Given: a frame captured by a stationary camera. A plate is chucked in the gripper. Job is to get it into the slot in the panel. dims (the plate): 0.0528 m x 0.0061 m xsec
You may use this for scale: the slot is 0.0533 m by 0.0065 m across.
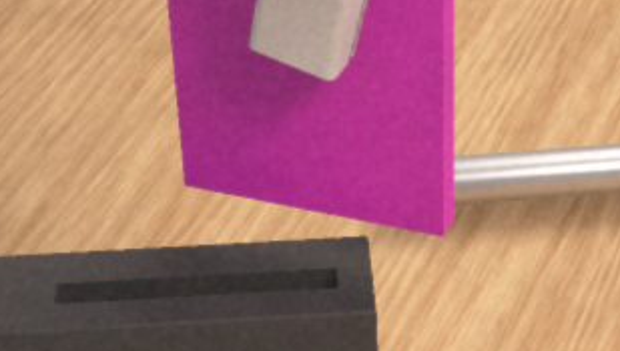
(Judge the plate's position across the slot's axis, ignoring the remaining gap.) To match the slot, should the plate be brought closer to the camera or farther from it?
Closer
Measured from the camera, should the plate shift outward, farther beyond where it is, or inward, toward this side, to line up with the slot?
Inward
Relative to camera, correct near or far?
Near
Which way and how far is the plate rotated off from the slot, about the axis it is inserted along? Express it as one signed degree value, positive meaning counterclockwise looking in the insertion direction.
-25°
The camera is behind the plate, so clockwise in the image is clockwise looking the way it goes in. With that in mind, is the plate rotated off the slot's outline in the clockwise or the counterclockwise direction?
It's rotated off in the clockwise direction.
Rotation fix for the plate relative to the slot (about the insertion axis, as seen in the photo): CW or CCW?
CCW
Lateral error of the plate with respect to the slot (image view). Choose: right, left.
Right
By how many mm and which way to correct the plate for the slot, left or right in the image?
24 mm left
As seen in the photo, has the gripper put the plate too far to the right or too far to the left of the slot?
It has put it too far to the right.
